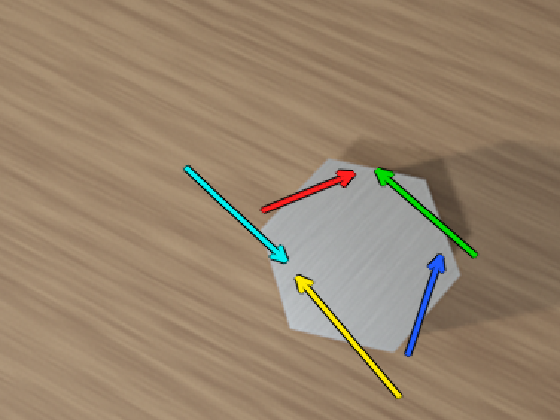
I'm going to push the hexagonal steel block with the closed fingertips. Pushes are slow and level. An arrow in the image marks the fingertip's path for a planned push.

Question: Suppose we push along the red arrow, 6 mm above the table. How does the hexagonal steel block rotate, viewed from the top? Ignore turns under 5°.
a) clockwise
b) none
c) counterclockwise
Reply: a
